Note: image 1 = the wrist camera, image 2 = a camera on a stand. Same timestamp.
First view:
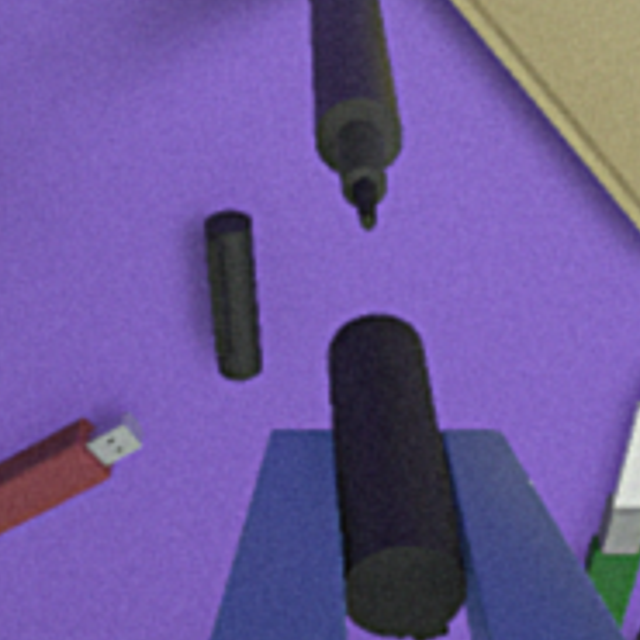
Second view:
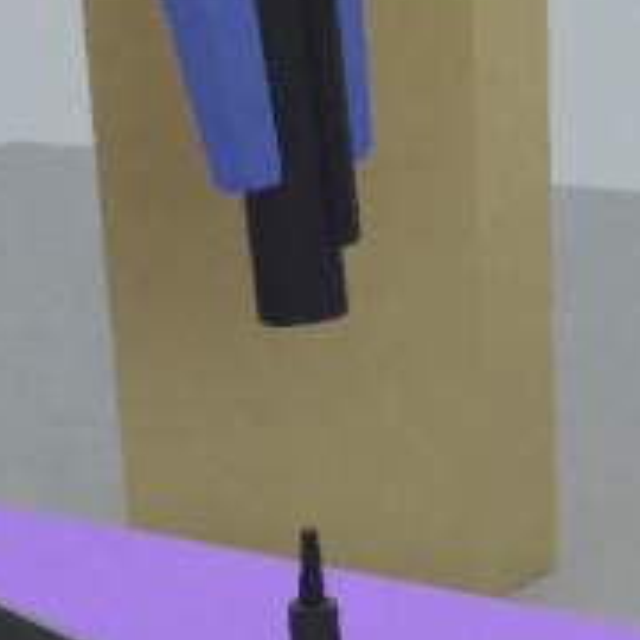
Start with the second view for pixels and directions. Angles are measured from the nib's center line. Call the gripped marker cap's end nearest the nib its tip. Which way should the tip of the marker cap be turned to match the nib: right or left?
Left

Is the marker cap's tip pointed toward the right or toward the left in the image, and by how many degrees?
Toward the right, 3°

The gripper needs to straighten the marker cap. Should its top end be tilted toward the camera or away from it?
toward

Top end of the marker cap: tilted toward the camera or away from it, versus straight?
Away
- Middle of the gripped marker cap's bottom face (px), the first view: (375, 353)
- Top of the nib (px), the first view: (368, 223)
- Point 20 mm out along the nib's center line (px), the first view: (376, 307)
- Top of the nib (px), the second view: (308, 529)
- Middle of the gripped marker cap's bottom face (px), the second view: (303, 317)
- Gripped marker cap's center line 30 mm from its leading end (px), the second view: (275, 62)
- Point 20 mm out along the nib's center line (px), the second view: (299, 374)
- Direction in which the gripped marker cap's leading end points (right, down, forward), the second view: [0.11, 0.91, 0.39]
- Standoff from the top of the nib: 27.4 mm
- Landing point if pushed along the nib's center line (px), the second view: (315, 532)
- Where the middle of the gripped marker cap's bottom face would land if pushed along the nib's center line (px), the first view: (363, 234)
